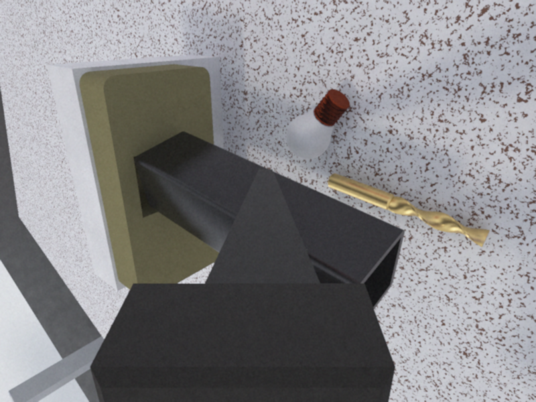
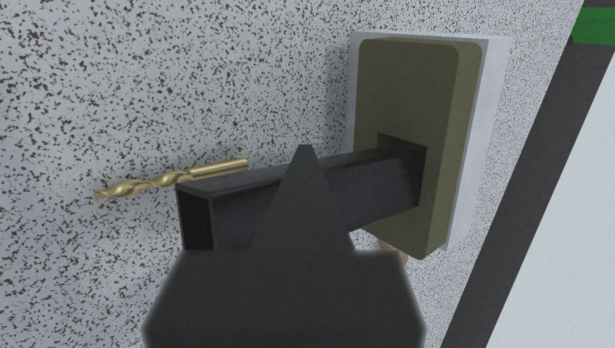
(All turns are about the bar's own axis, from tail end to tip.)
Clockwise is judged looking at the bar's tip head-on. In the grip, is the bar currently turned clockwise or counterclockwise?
clockwise
